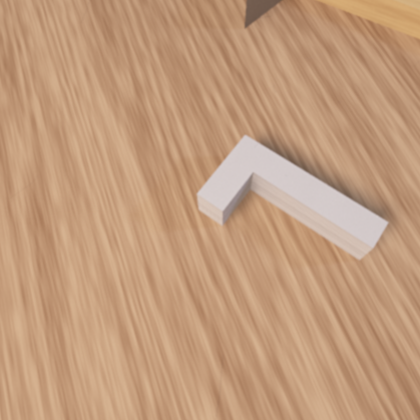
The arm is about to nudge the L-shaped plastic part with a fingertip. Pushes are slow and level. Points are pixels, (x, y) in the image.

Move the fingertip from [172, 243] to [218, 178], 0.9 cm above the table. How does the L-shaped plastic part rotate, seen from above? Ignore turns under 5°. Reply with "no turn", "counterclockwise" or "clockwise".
clockwise
